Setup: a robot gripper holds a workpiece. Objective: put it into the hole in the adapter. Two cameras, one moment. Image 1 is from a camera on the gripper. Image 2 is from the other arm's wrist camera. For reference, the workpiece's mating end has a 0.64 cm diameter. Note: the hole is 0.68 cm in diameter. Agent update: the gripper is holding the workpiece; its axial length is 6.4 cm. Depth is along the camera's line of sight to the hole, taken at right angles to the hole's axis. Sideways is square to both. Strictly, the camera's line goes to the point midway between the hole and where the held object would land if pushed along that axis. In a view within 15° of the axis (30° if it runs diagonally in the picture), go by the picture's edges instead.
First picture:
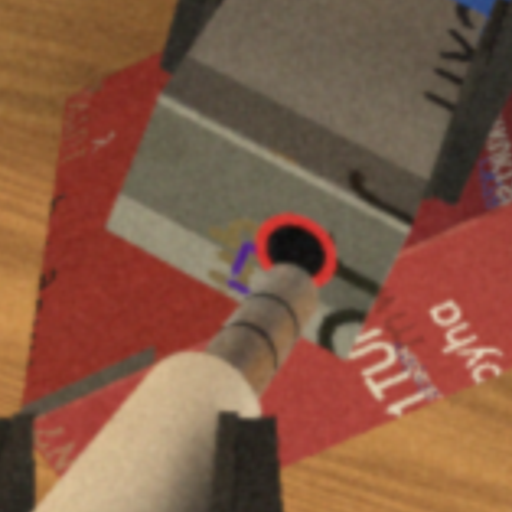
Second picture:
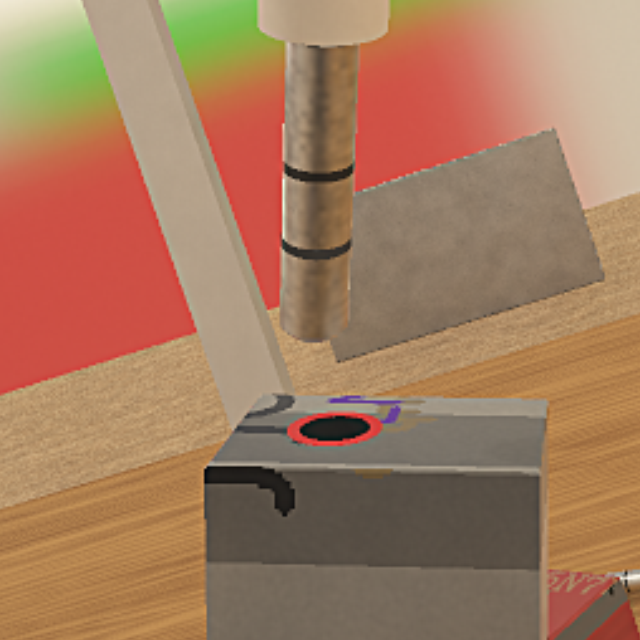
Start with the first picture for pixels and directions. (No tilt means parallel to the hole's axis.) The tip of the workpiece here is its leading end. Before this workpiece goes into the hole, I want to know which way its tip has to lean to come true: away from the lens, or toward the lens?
Toward the lens
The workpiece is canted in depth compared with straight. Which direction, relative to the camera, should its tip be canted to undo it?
Toward the camera
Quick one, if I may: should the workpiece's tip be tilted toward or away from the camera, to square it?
Toward
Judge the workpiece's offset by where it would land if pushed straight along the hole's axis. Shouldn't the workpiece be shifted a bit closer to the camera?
No
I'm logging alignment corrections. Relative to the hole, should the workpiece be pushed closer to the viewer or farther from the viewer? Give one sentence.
It should be pushed farther from the viewer.
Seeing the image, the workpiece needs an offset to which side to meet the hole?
The left
